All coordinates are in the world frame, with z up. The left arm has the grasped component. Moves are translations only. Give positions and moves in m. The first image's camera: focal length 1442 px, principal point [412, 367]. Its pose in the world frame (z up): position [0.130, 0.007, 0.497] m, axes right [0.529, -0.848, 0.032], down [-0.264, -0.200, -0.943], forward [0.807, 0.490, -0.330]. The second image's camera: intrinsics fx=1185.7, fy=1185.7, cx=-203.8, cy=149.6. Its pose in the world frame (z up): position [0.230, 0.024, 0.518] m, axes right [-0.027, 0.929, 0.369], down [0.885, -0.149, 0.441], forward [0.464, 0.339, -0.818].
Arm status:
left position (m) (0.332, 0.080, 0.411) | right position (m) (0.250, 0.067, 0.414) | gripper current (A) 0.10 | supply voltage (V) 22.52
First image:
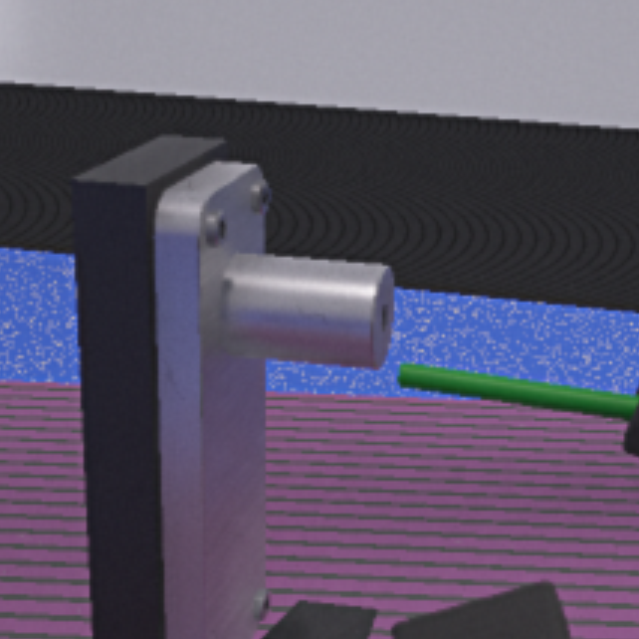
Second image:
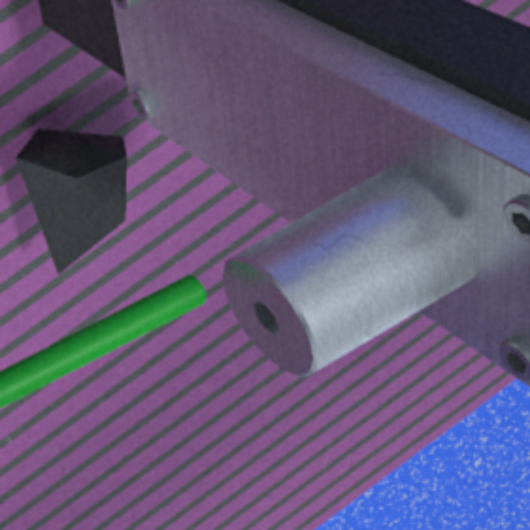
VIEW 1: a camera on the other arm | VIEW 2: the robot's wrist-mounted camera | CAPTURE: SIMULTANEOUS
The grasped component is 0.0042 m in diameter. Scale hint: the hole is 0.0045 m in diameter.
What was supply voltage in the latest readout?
22.52 V
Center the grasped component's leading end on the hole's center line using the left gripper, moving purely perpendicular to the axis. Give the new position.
(0.332, 0.080, 0.420)
